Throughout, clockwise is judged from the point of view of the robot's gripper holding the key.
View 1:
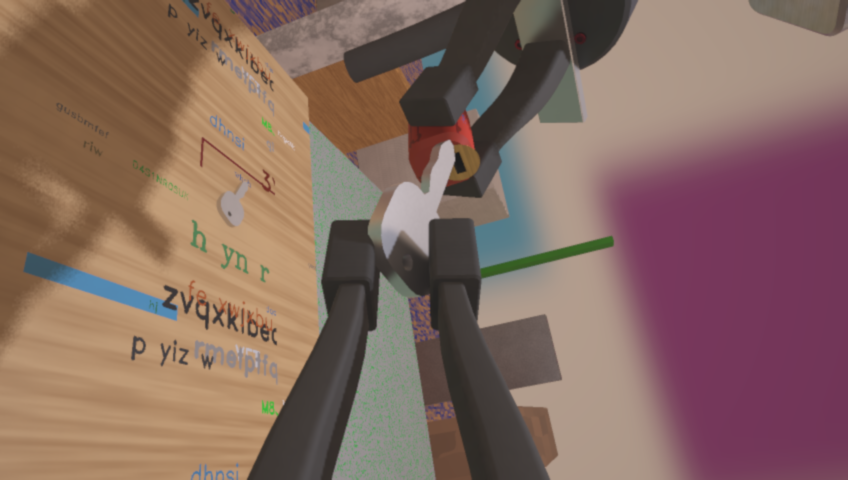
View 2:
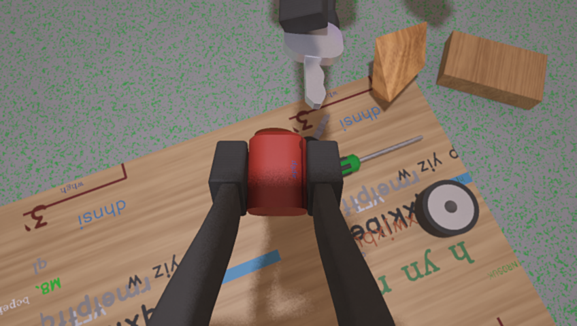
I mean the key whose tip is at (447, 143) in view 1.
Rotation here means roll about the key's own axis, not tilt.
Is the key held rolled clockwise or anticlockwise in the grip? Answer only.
Anticlockwise
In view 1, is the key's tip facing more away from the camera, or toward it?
Away
